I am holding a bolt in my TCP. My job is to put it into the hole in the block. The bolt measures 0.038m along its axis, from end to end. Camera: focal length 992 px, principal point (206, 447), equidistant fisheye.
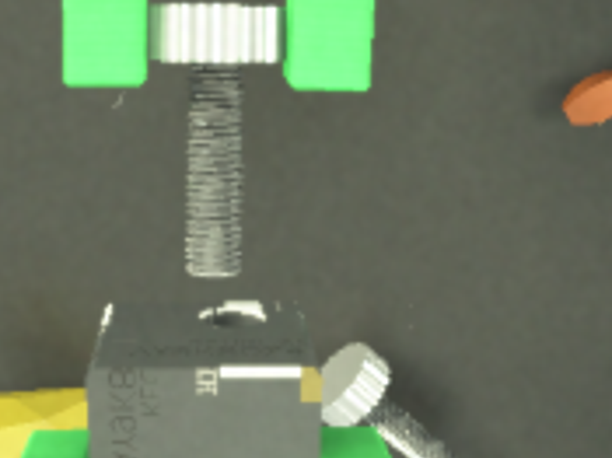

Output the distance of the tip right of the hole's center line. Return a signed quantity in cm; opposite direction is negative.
-0.26
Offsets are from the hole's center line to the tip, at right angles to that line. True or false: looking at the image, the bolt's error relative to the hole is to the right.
False
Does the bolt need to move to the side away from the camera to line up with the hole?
No
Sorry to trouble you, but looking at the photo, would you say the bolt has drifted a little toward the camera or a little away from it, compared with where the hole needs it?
away
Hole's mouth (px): (232, 316)
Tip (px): (213, 270)
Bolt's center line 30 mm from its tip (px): (216, 61)
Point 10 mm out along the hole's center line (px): (232, 248)
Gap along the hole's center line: 0.59 cm
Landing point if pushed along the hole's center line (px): (213, 309)
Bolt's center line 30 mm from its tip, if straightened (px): (212, 61)
